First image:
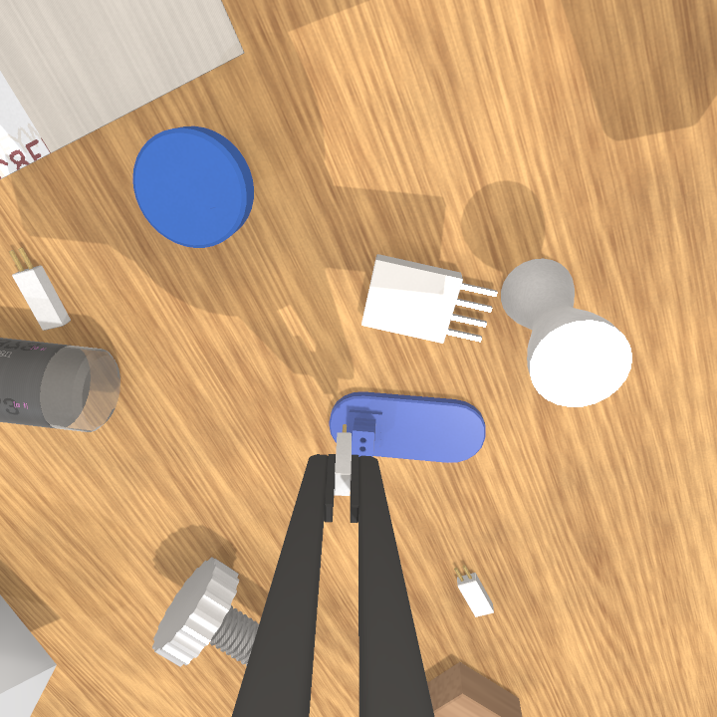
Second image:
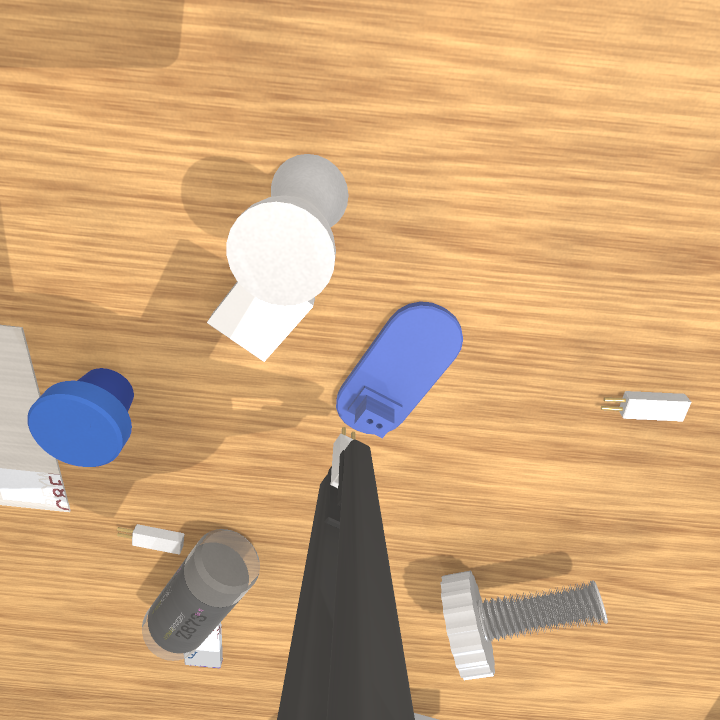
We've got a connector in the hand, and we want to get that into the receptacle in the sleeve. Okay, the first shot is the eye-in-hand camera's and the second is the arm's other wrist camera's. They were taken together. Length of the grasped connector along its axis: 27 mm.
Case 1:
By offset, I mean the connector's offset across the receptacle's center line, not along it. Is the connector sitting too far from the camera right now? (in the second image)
Yes
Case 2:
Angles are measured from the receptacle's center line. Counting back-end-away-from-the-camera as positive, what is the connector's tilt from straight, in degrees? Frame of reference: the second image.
-4.9 degrees
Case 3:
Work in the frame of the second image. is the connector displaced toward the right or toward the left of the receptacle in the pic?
toward the left
